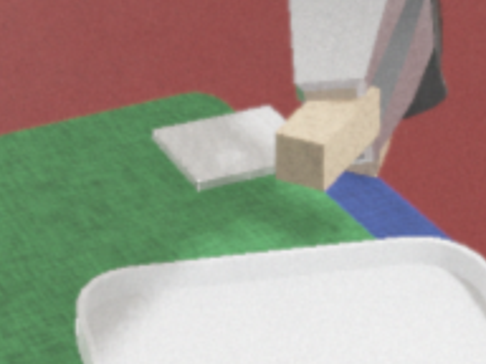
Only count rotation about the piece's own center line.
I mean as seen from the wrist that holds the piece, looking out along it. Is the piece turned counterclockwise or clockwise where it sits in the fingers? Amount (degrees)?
7° counterclockwise
